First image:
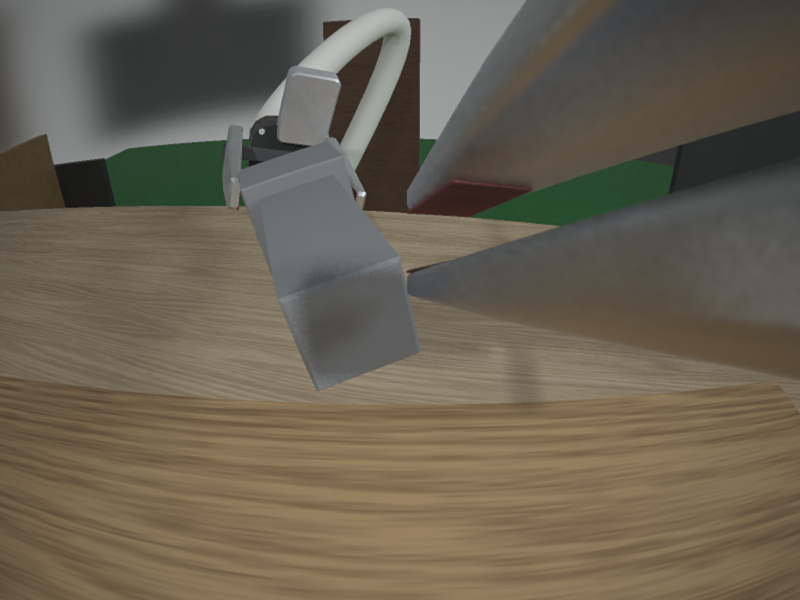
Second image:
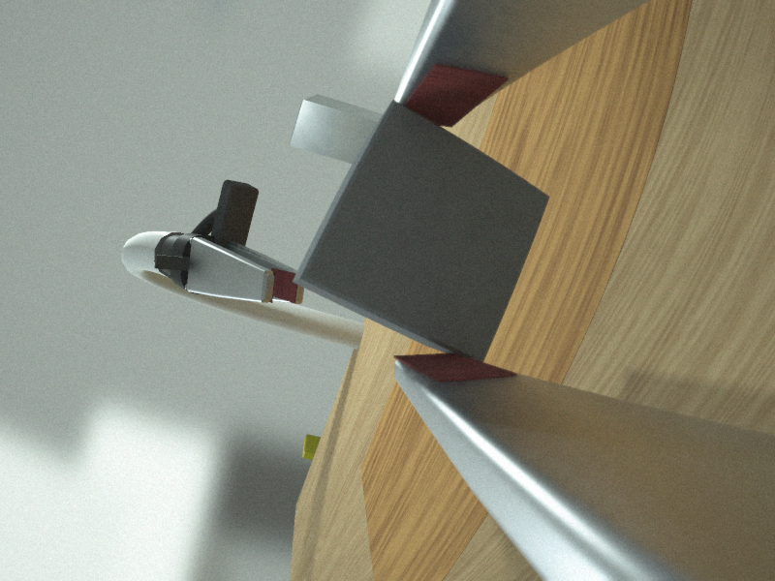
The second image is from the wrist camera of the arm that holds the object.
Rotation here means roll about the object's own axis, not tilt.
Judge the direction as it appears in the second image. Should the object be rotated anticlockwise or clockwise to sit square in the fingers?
Anticlockwise
